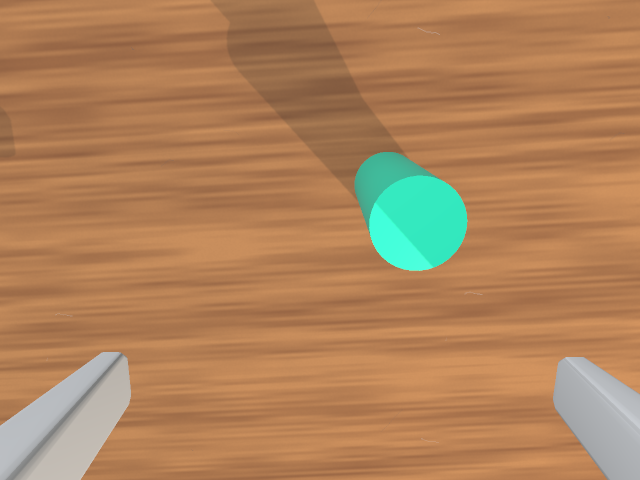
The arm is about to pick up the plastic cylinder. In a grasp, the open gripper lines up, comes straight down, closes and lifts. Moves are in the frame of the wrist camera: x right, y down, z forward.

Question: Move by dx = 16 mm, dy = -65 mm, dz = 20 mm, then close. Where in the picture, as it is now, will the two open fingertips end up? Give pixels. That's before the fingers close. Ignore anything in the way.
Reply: (210, 134) and (577, 136)

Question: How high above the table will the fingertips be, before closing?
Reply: 40 mm

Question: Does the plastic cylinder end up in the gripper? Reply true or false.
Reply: false
